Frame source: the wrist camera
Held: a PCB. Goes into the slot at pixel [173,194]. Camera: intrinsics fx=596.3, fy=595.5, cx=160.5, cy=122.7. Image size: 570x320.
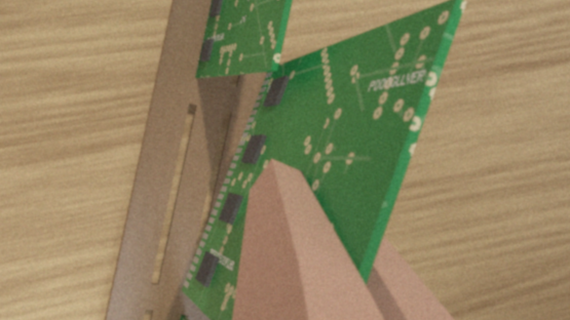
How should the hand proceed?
Tilt the PCB's back end 6° toward the bottom of the picture, pivoting on its leading end. Roll it 11° anticlockwise, as seen from its back end. Move the PCB 0.36 cm to the left and 1.19 cm toward the bottom of the picture. Then push it straight in.
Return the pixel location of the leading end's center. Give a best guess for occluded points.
(228, 177)
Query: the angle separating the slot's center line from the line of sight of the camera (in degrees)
16°
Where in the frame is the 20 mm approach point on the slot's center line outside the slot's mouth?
(188, 206)
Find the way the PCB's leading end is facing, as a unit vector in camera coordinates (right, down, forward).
[-0.19, 0.05, 0.98]
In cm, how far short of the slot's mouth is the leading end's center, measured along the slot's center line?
4.65 cm
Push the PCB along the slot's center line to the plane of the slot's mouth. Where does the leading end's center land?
(184, 157)
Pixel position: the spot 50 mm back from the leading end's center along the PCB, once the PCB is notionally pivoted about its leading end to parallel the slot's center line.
(322, 221)
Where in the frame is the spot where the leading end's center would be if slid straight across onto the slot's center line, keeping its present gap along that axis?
(214, 226)
